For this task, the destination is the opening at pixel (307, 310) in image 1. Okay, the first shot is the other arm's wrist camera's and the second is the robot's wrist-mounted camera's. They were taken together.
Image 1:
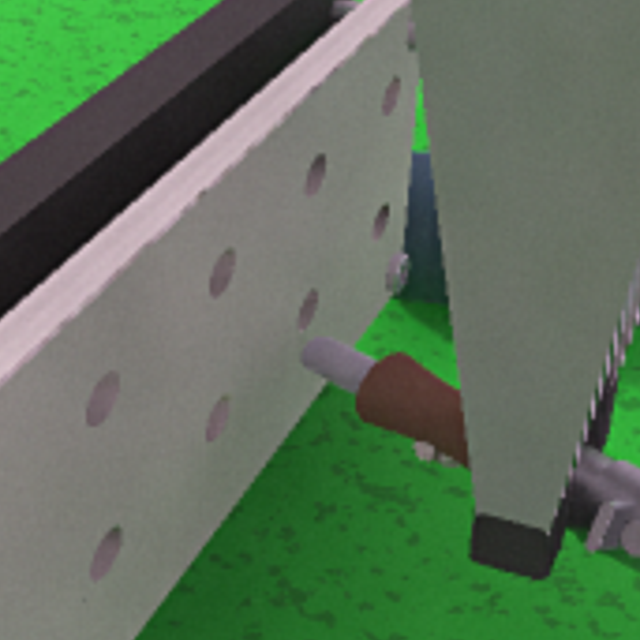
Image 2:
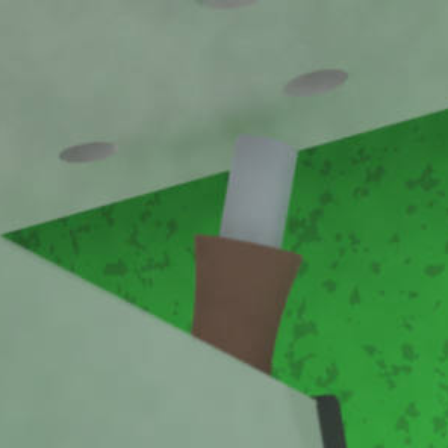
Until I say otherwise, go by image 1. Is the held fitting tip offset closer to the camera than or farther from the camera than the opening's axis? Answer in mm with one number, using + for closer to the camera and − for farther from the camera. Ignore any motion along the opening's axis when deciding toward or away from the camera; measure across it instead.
5.6
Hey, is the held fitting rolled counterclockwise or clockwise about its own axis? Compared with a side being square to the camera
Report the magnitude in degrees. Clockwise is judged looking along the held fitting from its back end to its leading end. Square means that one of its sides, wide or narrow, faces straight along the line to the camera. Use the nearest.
Can't tell exactly from this view: probably between 3° clockwise and 30° counterclockwise. I'd look again from closer, or from another side.
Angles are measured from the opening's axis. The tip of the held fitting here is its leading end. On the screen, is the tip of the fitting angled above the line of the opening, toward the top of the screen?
Yes
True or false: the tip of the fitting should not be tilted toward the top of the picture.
True
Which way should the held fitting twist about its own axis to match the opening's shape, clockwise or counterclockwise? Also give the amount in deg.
24° counterclockwise
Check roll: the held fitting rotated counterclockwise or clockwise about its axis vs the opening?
Clockwise
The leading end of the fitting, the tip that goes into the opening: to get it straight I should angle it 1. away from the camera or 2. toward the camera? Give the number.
2
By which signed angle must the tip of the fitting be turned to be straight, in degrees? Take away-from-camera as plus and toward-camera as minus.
-18°
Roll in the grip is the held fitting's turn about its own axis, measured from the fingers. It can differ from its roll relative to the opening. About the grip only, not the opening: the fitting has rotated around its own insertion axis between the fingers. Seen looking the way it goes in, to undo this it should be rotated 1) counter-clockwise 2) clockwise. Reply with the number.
1
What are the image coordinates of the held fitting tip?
(317, 352)
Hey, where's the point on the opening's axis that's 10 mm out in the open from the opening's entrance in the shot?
(373, 326)
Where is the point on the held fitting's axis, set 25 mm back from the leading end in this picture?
(459, 426)
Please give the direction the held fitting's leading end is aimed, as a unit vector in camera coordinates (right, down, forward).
[-0.72, -0.41, 0.56]
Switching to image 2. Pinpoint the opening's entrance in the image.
(315, 83)
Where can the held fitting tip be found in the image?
(267, 143)
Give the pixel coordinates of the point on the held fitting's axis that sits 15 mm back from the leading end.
(246, 265)
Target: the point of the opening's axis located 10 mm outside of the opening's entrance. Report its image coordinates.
(330, 166)
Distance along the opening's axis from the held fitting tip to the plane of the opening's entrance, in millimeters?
4.6 mm
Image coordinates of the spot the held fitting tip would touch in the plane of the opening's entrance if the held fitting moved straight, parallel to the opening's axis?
(261, 106)
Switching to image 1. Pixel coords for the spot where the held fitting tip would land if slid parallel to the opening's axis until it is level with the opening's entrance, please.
(287, 345)
